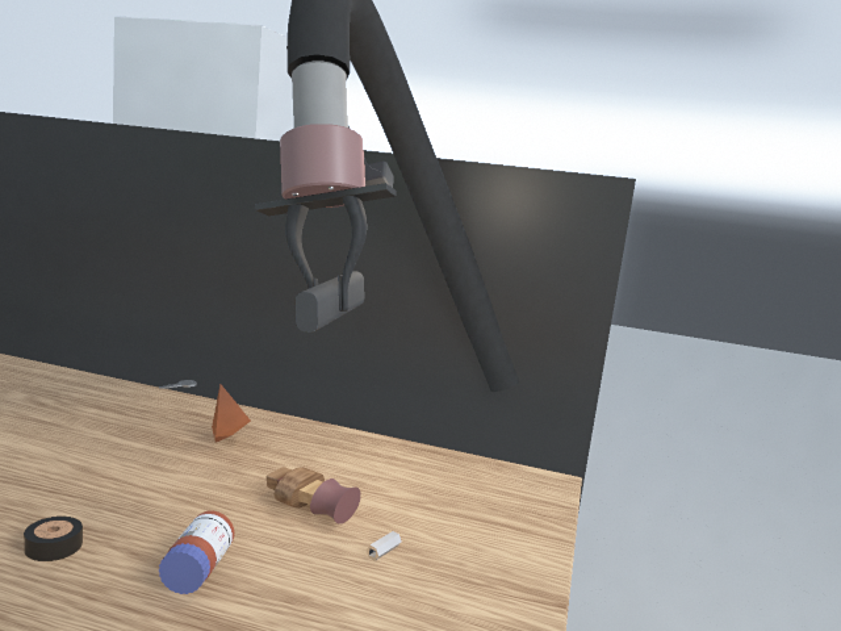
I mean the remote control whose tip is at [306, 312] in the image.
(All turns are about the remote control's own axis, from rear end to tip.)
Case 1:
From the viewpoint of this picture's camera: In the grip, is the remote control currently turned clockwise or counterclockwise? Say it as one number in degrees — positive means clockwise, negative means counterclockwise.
+9
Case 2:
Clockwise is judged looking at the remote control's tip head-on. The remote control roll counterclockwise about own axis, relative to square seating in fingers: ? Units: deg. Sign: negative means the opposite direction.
-9
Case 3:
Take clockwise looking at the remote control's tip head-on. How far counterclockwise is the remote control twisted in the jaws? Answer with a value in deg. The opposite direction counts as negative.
-9
